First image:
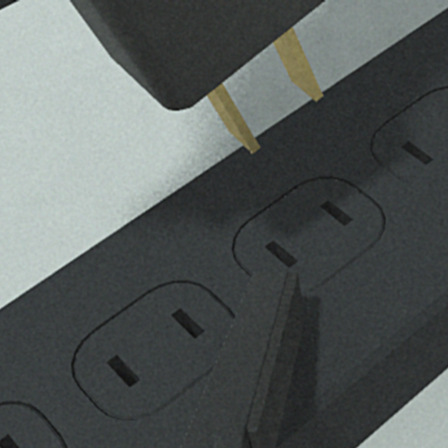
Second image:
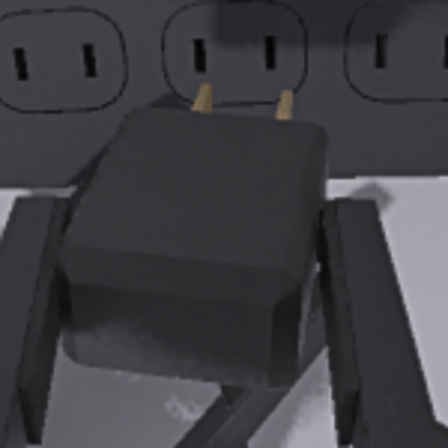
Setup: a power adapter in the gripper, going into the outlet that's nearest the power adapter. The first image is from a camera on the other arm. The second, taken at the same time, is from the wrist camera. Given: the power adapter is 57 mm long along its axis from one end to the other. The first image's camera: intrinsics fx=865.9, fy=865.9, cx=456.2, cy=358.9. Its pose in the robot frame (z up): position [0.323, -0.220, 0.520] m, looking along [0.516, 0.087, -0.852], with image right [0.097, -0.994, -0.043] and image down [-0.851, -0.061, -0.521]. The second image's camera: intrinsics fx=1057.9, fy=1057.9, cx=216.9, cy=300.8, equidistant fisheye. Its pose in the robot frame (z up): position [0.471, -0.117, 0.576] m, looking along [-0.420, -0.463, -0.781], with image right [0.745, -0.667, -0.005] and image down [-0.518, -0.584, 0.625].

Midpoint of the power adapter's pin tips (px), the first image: (277, 115)
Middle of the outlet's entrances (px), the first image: (309, 233)
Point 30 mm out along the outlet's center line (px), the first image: (270, 101)
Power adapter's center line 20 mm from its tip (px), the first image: (224, 17)
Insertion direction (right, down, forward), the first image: [0.04, 0.52, 0.85]
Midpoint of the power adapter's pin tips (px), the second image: (247, 103)
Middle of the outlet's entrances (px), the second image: (235, 54)
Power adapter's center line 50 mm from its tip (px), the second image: (182, 300)
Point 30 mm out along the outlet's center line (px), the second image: (237, 136)
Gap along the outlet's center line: 24 mm
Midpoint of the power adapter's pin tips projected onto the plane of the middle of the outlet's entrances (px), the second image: (244, 39)
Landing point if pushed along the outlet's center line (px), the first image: (306, 219)

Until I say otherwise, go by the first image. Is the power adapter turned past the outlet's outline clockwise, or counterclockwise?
clockwise

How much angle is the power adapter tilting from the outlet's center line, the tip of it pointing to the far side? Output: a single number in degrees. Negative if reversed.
5.0

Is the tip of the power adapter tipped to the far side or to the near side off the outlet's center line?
Far side

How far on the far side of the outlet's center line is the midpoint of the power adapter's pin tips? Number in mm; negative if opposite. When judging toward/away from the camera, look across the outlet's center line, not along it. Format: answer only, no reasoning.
3

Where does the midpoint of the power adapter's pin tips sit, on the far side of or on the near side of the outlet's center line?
Far side

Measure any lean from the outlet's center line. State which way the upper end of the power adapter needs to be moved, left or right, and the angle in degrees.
Right, 8.7 degrees

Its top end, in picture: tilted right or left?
left

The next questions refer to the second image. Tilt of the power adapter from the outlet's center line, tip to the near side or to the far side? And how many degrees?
Near side, 0.3 degrees
